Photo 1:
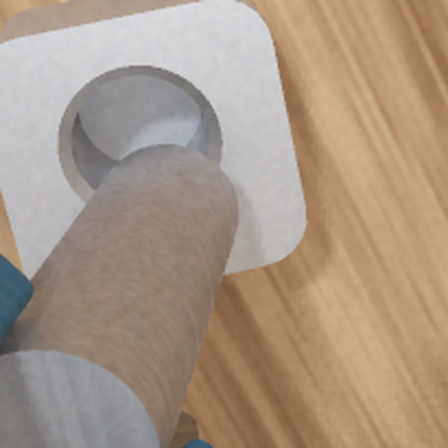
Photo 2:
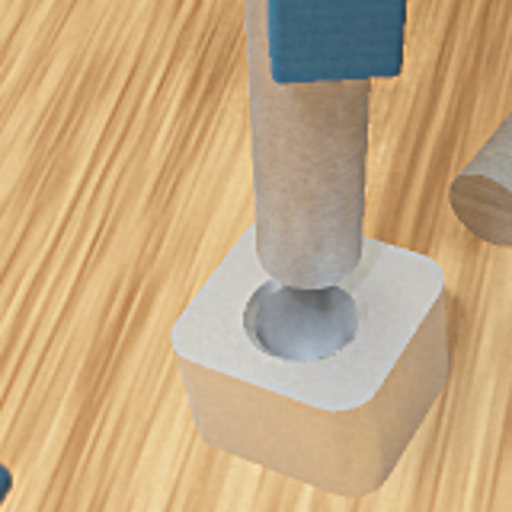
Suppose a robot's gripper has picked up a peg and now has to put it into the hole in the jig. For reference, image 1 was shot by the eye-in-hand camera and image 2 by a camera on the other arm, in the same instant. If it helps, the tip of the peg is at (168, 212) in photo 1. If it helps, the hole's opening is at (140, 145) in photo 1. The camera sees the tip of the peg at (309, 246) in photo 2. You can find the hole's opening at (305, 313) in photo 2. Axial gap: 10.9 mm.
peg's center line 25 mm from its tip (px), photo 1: (142, 265)
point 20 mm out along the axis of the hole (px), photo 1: (141, 180)
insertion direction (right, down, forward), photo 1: [-0.16, -0.30, 0.94]
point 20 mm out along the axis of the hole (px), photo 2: (293, 246)
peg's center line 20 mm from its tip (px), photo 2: (309, 184)
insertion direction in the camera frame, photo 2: [0.09, 0.64, 0.76]
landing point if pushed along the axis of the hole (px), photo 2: (315, 282)
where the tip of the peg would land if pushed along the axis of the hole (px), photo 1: (167, 192)
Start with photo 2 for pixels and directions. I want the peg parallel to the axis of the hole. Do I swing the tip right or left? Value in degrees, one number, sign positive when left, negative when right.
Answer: -6
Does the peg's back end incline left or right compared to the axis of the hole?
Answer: right
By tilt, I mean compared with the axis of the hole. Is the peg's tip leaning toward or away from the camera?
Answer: It's leaning away from the camera.
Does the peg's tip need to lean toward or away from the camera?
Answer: It needs to lean toward the camera.
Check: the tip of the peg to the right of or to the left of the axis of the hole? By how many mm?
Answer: 3 mm right
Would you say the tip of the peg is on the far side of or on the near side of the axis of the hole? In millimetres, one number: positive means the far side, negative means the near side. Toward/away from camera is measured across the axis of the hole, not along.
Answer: +8
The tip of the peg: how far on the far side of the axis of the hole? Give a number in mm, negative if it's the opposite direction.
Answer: +8
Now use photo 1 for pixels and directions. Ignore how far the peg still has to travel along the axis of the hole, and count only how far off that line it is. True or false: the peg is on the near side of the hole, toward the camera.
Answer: False
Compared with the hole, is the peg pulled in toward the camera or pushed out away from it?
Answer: Pushed out
